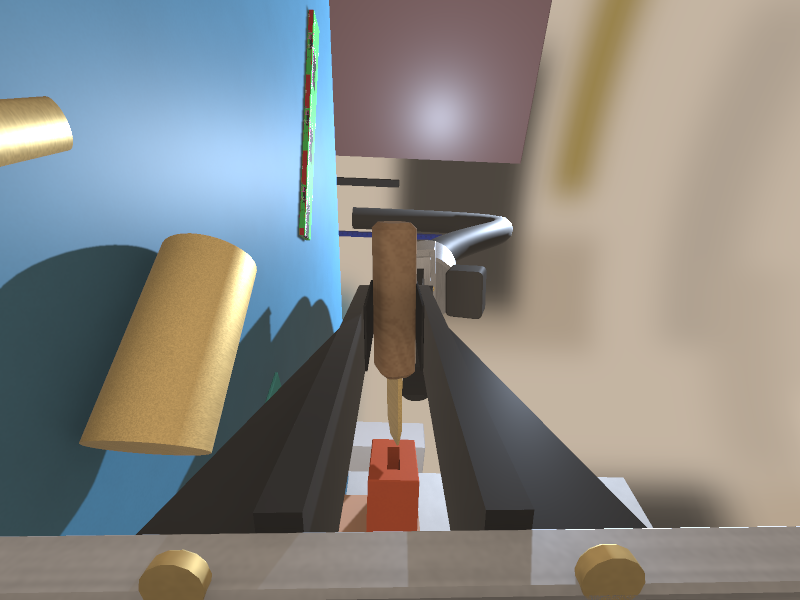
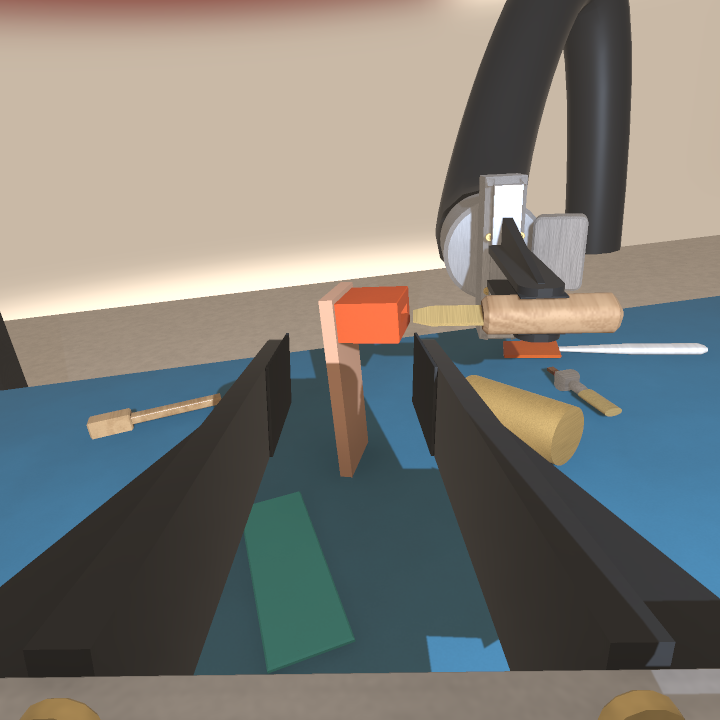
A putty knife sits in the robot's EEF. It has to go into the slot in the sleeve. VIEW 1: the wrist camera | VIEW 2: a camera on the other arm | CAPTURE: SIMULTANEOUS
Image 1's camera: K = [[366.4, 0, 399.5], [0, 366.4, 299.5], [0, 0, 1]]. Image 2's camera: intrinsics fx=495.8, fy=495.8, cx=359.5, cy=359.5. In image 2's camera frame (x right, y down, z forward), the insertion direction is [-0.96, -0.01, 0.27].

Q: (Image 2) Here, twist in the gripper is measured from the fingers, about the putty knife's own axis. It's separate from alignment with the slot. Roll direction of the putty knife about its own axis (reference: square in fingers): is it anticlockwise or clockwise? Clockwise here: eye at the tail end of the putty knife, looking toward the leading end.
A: anticlockwise

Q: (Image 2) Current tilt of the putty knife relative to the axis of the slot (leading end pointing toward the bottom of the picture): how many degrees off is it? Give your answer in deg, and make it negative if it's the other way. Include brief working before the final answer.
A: Leading end at (413, 316)
50 mm back along its center line: (529, 314)
If it were straight, that would be at (531, 314)
The difference has a component of 0.6 px toward the top of the picture
At about 2.36 px/mm, that's 0.6 / 2.36 = 0.3 mm
Its tail end leans asin(0.3 / 50) = 0° that way
Answer: 0

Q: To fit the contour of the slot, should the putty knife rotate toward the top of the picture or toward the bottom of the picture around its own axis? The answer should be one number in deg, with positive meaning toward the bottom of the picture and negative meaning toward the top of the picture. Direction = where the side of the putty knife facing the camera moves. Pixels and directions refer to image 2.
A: -19

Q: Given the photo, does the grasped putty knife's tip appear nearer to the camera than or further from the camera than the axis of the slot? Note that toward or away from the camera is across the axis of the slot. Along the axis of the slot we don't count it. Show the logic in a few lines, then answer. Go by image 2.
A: Image 2: leading end at (413, 316), slot at (404, 313)
Image 1: leading end at (394, 439), slot at (393, 457)
Let g be the gap along the axis, d the offset away from image 2's camera, and s the offset downward in image 2
s ≈ 1.3 mm
In image 2 it looks 3.9 mm out along the axis: 0.98 g + 0.18 d = 3.9
In image 1 it looks 6.9 mm out along the axis: 0.86 g - 0.49 d + 0.14 s = 6.9
Solving: g = 4.9 mm, d = -5.1 mm
Answer: nearer

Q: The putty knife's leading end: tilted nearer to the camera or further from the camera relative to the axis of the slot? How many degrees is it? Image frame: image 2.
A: nearer, 8°

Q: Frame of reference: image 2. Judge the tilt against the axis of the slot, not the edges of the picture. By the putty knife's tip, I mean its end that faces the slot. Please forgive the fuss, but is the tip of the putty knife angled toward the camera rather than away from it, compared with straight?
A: Yes
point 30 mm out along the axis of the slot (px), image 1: (396, 383)
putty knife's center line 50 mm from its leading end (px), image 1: (394, 321)
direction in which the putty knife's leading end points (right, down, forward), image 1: [0.00, 0.97, 0.26]
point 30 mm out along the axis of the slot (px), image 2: (471, 312)
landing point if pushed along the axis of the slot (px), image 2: (402, 316)
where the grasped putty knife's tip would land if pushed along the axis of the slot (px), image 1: (394, 450)
